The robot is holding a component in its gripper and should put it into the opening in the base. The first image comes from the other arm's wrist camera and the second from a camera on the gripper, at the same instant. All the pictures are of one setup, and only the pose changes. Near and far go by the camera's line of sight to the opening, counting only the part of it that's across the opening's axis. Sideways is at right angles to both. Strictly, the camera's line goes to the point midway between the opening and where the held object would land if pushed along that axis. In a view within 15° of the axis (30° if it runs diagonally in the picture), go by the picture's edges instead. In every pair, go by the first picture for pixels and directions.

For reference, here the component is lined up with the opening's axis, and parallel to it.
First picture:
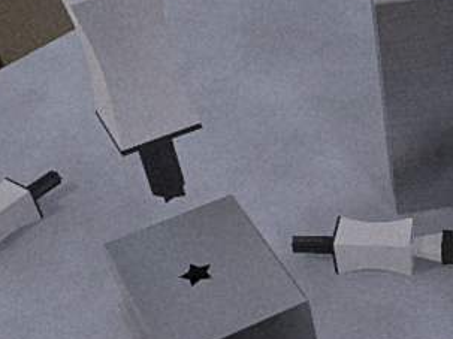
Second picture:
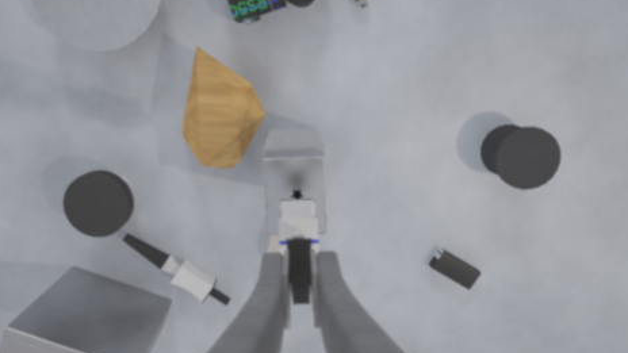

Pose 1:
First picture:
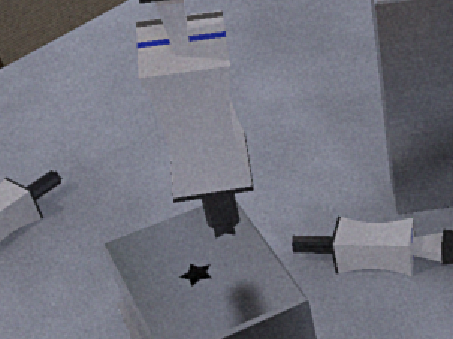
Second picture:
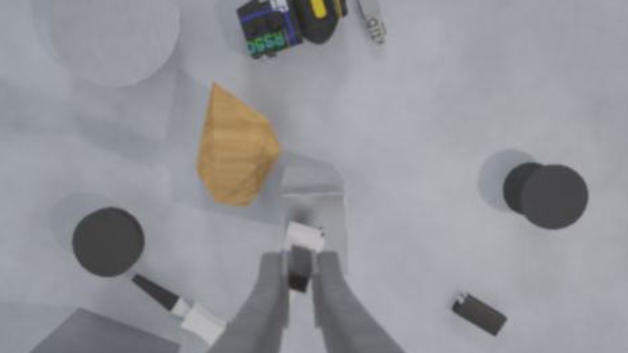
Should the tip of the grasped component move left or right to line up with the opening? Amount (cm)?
0.74 cm left
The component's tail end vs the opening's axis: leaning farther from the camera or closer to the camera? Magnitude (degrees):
7° closer
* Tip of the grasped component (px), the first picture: (224, 227)

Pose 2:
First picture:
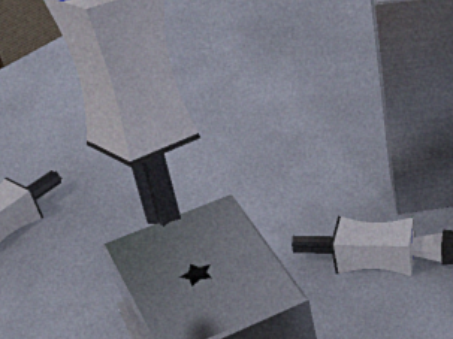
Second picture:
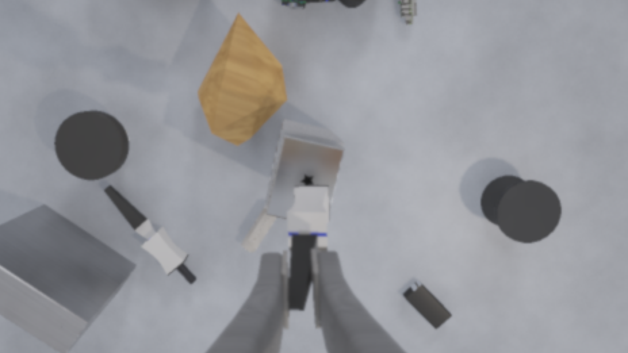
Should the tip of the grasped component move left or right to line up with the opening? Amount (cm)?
0.25 cm right
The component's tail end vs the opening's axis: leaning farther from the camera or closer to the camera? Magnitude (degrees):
11° farther
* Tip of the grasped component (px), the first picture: (165, 219)

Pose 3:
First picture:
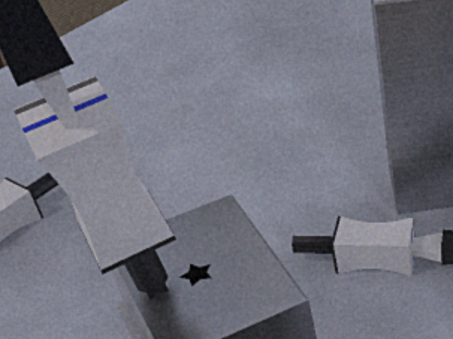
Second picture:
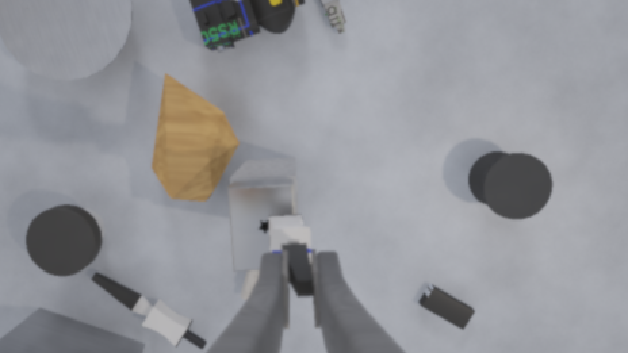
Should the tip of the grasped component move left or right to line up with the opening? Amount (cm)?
0.81 cm right
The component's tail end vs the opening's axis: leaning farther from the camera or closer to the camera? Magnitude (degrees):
3° closer
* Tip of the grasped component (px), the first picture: (155, 287)

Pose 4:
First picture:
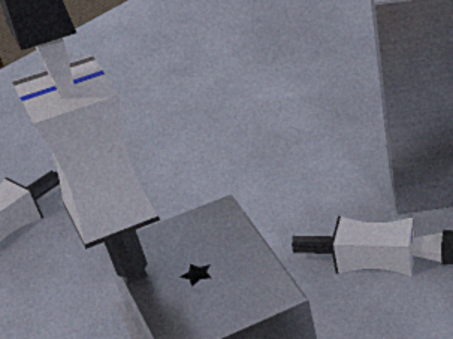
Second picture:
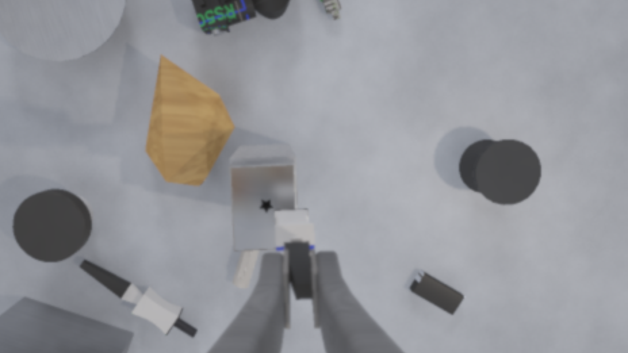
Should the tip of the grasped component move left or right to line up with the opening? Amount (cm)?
1.09 cm right
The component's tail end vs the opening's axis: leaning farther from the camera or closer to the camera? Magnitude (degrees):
0°
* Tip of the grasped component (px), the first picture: (134, 273)
